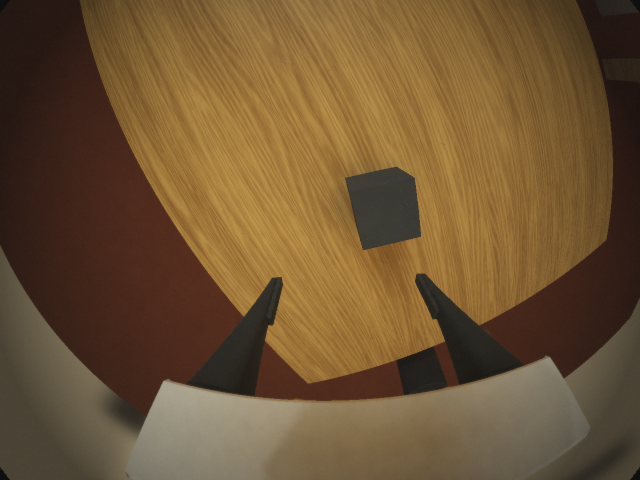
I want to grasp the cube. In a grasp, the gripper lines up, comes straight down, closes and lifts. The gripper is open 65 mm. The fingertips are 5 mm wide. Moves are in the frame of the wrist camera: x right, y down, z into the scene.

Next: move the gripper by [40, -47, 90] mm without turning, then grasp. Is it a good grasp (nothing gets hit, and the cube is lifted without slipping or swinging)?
Yes

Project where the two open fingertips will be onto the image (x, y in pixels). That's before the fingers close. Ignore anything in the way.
[345, 207] and [417, 207]

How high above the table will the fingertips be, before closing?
34 mm
